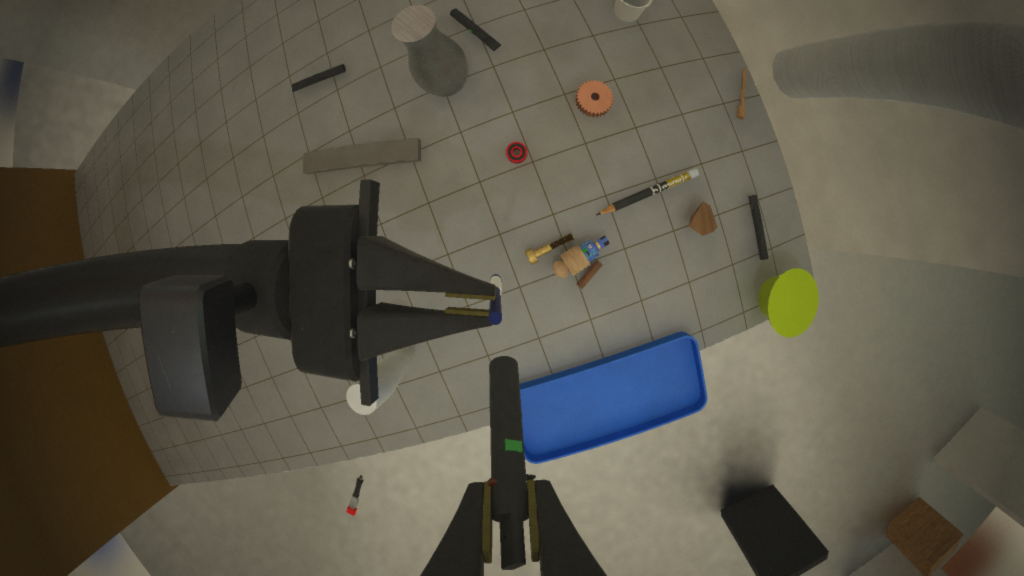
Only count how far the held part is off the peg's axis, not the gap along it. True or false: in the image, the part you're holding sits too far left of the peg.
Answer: False
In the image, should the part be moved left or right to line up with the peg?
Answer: Left
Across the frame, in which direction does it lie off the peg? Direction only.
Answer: right
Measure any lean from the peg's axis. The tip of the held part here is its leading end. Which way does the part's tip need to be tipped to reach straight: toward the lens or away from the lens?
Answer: Away from the lens, by 29.6°.
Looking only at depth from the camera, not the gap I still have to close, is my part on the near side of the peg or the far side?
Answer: It's on the far side.
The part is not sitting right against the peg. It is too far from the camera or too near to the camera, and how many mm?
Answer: Too far from the camera, by 11.3 mm.
